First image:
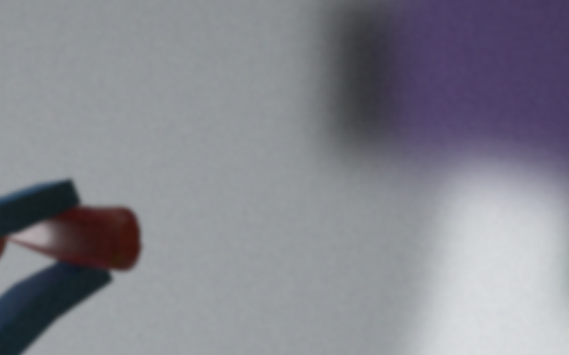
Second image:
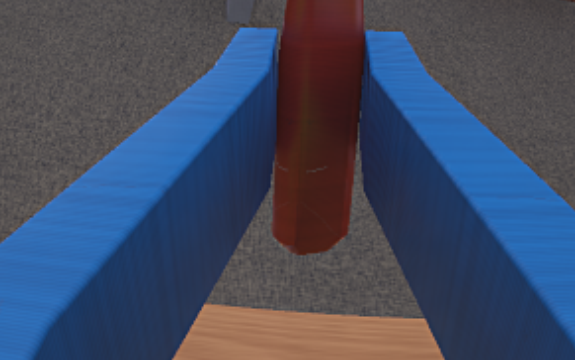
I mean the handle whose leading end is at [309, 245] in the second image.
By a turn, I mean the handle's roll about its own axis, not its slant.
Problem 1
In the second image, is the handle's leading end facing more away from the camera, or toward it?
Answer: Away
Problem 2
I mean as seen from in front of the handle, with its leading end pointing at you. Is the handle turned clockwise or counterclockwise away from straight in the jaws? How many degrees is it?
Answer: Clockwise, 20 deg
